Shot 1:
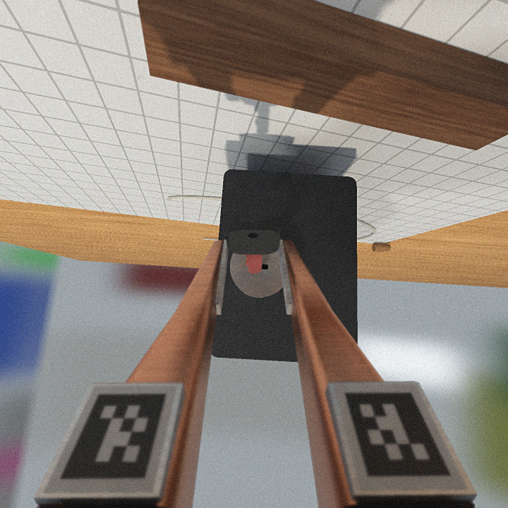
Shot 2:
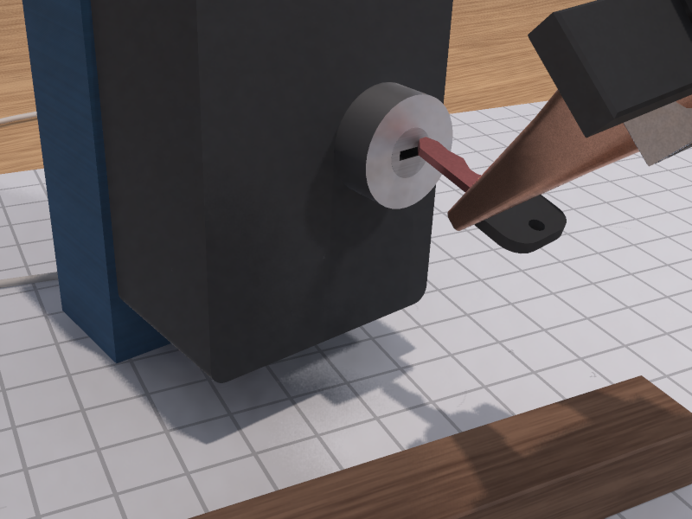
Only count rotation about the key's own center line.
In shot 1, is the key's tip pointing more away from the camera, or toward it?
Away
